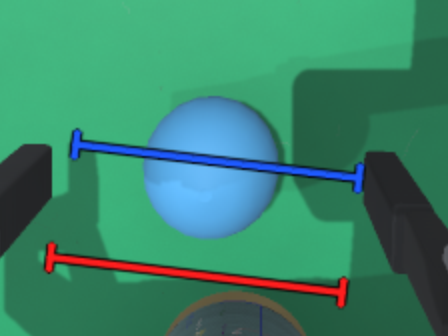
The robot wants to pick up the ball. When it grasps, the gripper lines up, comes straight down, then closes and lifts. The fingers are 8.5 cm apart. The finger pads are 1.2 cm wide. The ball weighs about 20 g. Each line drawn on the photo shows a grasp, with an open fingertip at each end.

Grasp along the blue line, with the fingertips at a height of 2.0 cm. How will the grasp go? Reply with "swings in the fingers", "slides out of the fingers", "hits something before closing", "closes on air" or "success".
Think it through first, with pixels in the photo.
Open fingertips: [75, 144] and [359, 178]
Way in: clear.
The fingers overlap it by 2.0 cm from their tips.
Width at the pads: 3.9 cm
Once gripped, the pads press on it head-on.
Weight: about 20 g
Center of mass: [211, 164], 0.2 cm horizontally from the middle of where it's gripped
The pads can hold that.
Answer: success
